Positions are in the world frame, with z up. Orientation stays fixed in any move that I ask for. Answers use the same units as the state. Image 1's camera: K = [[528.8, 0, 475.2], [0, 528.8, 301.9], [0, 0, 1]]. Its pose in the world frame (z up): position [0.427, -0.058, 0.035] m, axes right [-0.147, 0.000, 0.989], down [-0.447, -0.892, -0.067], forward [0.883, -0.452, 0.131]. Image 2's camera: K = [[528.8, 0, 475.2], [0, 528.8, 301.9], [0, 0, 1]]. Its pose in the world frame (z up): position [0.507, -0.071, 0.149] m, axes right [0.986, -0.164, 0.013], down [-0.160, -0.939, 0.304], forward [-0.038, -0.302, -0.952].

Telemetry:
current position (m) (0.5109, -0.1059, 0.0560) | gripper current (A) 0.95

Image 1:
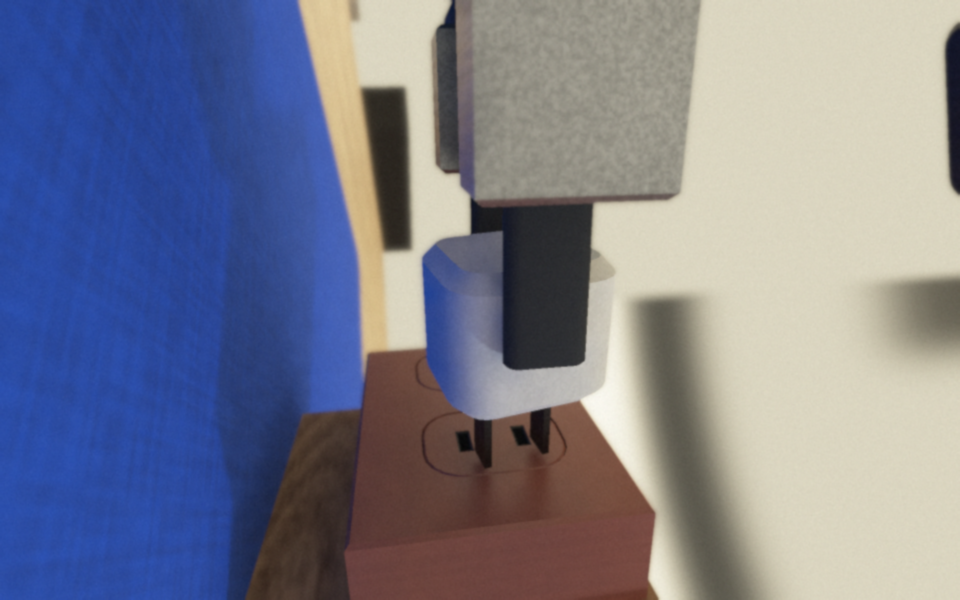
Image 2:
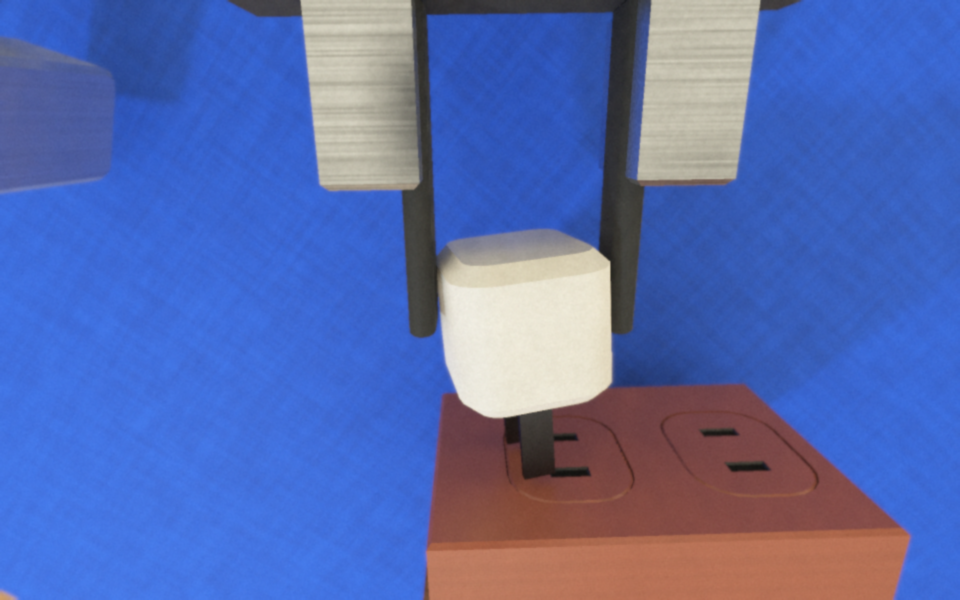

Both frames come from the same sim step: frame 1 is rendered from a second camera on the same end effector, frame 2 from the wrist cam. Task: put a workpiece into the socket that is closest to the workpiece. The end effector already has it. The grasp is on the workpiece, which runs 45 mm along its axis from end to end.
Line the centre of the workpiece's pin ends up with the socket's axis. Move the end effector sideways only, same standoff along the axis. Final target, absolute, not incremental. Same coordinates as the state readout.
(0.5185, -0.1069, 0.0533)
